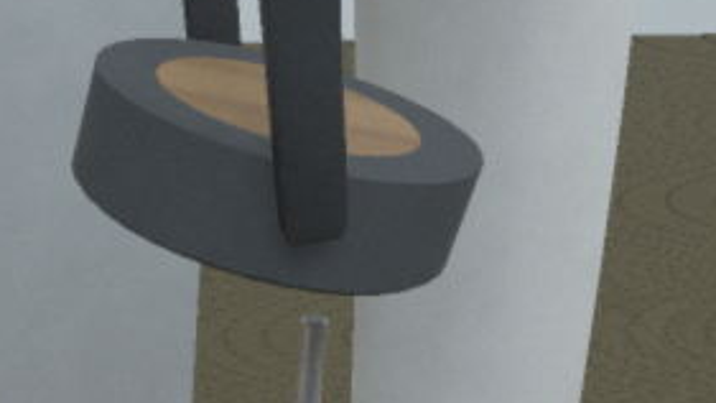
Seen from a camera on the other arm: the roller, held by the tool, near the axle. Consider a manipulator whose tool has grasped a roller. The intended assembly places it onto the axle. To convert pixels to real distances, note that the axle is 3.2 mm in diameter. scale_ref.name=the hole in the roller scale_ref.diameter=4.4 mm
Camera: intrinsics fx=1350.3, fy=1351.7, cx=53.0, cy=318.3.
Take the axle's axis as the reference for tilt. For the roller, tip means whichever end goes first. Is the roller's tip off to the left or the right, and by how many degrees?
The left, 12°
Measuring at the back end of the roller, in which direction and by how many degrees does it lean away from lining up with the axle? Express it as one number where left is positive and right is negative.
-12°
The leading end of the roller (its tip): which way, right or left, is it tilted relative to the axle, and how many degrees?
Left, 12°
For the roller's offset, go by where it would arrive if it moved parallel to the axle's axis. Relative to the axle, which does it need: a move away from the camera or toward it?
toward
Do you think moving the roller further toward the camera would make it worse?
No
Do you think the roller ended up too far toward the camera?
No
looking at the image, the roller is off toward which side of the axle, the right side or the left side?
the left side
